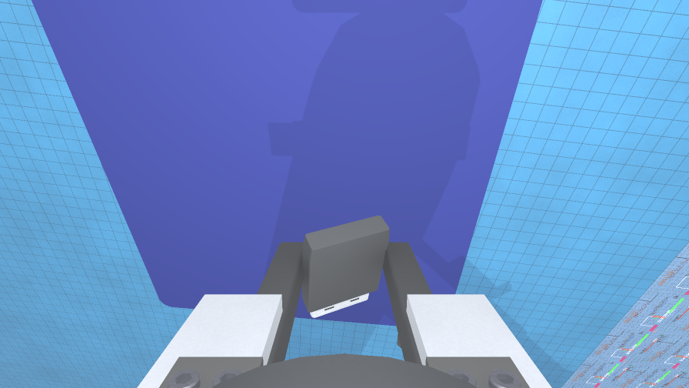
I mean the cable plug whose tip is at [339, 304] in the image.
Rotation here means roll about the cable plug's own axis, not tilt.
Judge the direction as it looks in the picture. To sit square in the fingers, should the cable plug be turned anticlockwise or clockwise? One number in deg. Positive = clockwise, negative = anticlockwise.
+23
